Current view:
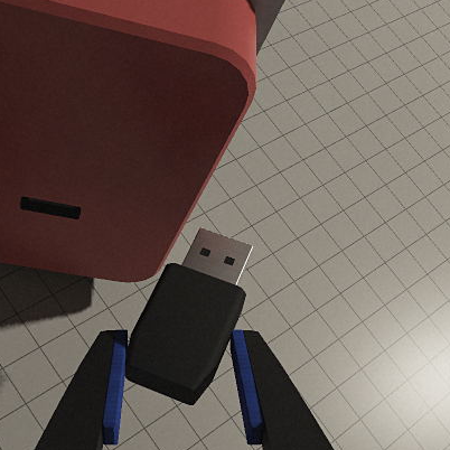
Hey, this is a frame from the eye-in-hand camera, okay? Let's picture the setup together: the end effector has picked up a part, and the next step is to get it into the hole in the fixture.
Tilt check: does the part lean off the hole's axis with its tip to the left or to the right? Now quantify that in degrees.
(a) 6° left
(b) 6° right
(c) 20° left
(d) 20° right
d

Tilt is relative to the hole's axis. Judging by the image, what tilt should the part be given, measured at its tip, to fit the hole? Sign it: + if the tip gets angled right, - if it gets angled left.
-20°

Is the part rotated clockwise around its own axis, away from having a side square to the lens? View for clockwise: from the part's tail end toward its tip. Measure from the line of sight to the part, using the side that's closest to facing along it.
No

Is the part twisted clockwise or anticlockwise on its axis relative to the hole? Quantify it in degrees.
14° anticlockwise

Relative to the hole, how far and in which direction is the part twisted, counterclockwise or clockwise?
It's twisted 14° counterclockwise.
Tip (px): (225, 242)
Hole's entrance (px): (50, 208)
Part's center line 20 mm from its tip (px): (190, 317)
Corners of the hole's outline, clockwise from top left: (20, 195), (81, 207), (78, 219), (19, 209)
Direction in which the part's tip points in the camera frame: [0.39, -0.81, 0.44]
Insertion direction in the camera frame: [0.06, -0.93, 0.37]
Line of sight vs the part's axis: 54°
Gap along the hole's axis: 5 mm
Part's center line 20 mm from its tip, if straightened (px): (223, 329)
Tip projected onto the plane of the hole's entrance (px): (226, 222)
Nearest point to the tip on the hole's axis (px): (47, 227)
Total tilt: 21°
